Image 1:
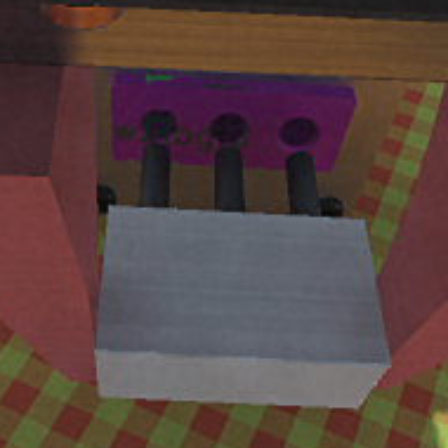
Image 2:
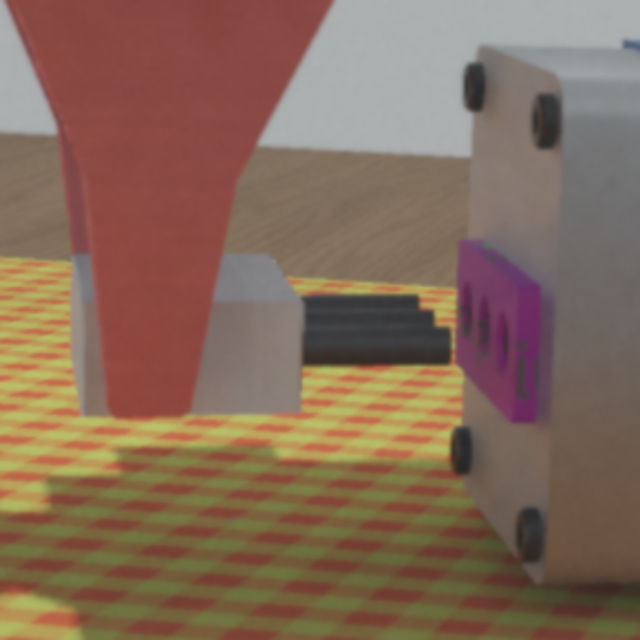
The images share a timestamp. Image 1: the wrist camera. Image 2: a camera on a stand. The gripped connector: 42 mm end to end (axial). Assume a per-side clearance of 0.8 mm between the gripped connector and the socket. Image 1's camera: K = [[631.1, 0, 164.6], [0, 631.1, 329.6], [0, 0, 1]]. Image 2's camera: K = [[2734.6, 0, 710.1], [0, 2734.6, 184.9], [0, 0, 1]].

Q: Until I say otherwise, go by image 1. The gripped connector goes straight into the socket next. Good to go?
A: Yes. It's lined up and straight, so push it straight in.
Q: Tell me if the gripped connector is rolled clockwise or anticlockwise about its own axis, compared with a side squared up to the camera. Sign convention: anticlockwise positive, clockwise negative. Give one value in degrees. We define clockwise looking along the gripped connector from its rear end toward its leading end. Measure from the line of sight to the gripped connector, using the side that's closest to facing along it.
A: -9
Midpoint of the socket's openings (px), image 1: (228, 131)
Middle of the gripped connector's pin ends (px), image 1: (228, 157)
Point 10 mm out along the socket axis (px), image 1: (230, 172)
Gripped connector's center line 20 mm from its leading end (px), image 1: (231, 251)
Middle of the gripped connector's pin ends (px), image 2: (433, 328)
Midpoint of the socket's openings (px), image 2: (483, 326)
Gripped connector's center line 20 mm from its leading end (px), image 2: (267, 329)
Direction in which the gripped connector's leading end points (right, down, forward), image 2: [0.97, 0.00, 0.26]
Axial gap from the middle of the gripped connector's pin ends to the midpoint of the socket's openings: 6.2 mm
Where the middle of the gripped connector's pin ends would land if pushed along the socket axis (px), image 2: (483, 328)
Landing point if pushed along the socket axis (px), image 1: (227, 132)
